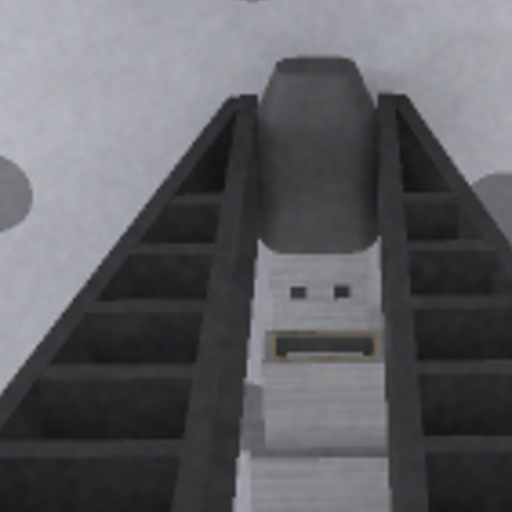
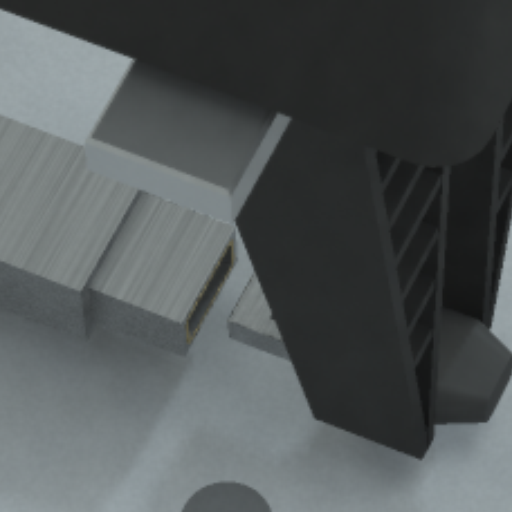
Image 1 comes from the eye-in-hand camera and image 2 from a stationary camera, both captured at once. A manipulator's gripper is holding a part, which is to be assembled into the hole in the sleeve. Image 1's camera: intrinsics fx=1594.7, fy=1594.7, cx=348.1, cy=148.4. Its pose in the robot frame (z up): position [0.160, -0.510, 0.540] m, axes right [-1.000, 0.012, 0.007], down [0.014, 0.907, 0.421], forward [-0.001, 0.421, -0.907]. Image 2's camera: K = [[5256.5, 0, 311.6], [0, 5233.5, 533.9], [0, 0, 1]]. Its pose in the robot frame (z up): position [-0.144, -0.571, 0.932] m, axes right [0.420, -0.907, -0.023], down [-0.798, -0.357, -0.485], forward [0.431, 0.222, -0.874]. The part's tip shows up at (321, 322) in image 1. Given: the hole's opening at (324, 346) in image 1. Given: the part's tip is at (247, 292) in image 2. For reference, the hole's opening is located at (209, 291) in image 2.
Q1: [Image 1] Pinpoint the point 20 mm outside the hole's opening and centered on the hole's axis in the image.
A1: (321, 207)
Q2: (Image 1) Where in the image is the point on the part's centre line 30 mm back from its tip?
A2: (316, 103)
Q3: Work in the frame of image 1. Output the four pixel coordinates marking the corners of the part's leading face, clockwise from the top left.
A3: (274, 314), (368, 313), (369, 331), (272, 332)
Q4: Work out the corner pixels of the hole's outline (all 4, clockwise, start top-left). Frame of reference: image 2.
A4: (230, 243), (231, 264), (189, 340), (187, 320)
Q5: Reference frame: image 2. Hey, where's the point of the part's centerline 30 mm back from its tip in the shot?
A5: (465, 375)
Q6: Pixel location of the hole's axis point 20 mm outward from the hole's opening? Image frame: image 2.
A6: (353, 346)
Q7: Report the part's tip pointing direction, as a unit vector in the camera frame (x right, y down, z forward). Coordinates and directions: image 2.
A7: [-0.91, -0.36, 0.22]
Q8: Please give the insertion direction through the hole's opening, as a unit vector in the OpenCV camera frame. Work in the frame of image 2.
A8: [-0.91, -0.36, 0.22]
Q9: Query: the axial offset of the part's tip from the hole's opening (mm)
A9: 5 mm
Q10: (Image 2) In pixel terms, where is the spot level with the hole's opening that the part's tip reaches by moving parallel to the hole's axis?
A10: (210, 277)
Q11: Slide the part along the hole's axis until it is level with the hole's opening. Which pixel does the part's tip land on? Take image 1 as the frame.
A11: (322, 358)
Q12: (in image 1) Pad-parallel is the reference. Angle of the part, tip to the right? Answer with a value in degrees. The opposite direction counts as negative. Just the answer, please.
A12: 0
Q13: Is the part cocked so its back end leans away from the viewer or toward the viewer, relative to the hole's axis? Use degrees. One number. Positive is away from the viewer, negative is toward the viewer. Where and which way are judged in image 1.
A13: 0
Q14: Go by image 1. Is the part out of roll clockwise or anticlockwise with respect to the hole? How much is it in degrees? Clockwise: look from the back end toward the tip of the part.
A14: 0°
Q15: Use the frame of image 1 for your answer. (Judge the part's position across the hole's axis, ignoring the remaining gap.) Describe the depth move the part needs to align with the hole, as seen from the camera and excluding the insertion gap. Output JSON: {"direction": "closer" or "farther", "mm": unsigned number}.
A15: {"direction": "farther", "mm": 3}
